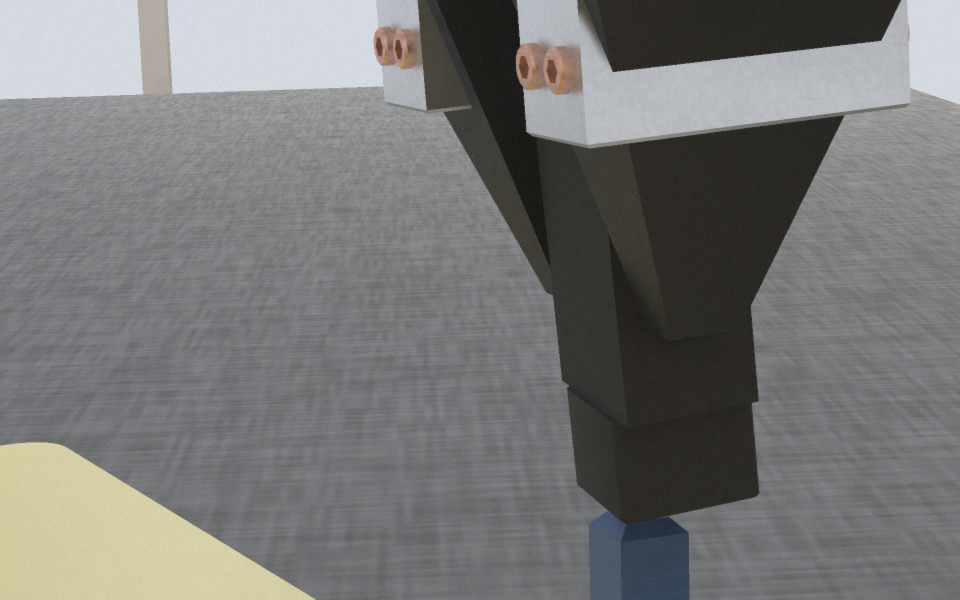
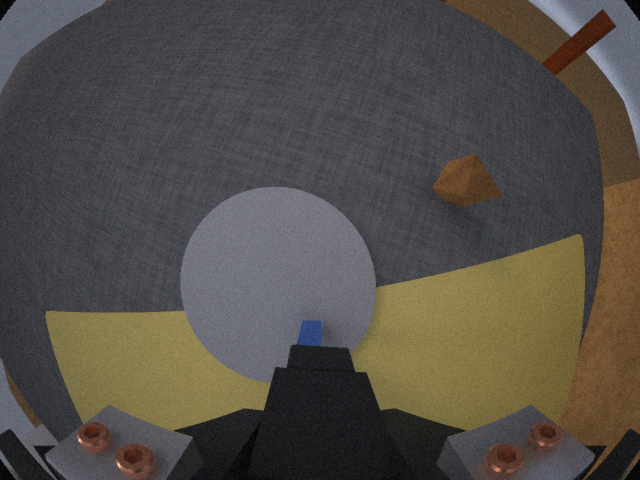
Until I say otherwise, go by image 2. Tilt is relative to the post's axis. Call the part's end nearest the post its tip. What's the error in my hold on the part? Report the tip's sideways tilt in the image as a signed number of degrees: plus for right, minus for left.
-2°
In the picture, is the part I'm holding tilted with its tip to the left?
Yes
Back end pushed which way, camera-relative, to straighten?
Toward the camera.
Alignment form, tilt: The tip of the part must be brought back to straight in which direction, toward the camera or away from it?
The tip must be brought back 5° away from the camera.
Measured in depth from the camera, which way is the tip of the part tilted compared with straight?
Toward the camera
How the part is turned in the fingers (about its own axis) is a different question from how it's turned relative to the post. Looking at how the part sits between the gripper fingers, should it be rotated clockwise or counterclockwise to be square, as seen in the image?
Counterclockwise
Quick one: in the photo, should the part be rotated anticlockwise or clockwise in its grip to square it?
It should be rotated anticlockwise in its grip.
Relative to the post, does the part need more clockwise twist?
No.
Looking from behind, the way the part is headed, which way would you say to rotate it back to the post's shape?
Counterclockwise.
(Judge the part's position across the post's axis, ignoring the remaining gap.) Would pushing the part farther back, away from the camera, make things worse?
No
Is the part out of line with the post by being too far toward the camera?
Yes
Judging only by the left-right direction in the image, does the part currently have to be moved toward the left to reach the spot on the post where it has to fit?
Yes
